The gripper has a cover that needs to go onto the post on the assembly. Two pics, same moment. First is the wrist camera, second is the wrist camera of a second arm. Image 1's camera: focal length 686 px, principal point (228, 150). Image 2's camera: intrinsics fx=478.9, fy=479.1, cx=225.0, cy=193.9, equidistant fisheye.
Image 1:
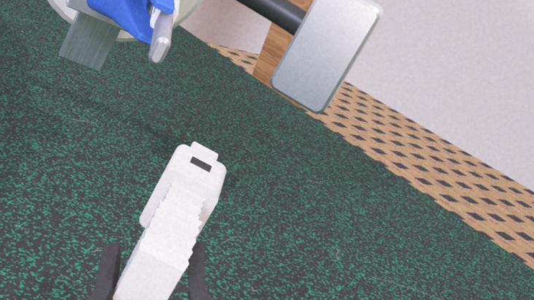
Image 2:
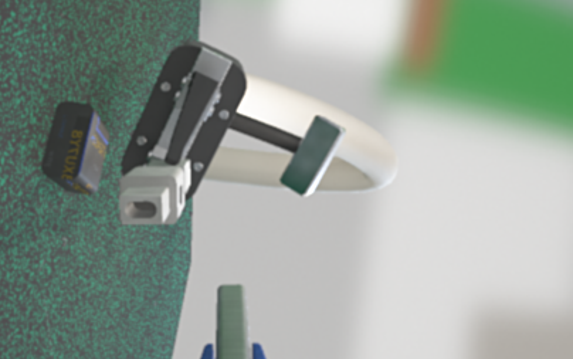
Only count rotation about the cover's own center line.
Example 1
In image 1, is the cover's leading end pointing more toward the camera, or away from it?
away

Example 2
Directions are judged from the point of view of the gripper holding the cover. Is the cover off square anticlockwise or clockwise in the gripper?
clockwise

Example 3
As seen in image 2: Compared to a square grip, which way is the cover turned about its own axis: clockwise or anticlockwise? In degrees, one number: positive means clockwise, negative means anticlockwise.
-27

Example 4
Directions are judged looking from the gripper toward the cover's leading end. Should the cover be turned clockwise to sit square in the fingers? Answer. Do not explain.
no
